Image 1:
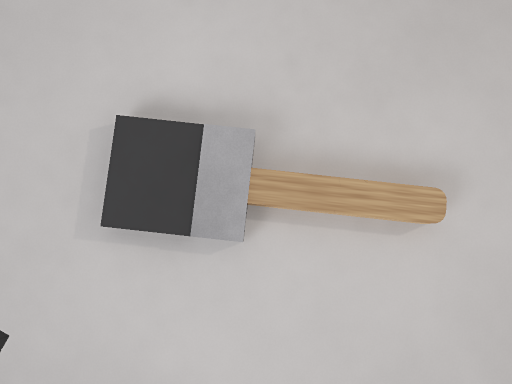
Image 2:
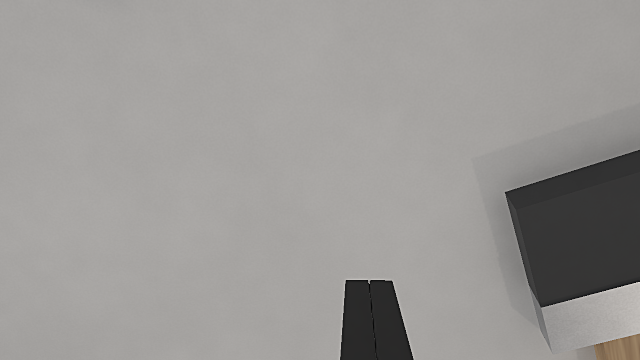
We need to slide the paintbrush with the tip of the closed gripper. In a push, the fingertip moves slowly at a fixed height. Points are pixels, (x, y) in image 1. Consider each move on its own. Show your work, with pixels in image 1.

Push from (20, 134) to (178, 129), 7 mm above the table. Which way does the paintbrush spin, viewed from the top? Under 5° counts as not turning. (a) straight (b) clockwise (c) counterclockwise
Center of mass: (238, 185)
Looking along the push, its line passes 30 mm left of the center of mass.
Pushing on the left turns it clockwise.
Answer: b

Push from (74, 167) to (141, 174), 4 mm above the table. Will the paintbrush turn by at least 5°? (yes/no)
Center of mass: (238, 185)
The line of the push goes through the center of mass.
That leaves almost no lever to turn it.
Answer: no

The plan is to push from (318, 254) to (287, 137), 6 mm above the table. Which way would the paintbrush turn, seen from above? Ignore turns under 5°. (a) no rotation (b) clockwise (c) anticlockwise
Center of mass: (238, 185)
Looking along the push, its line passes 31 mm right of the center of mass.
Pushing on the right turns it counterclockwise.
Answer: c

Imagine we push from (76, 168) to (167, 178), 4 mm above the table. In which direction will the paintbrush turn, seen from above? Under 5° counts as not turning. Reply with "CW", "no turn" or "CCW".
Center of mass: (238, 185)
The line of the push goes through the center of mass.
That leaves almost no lever to turn it.
Answer: no turn
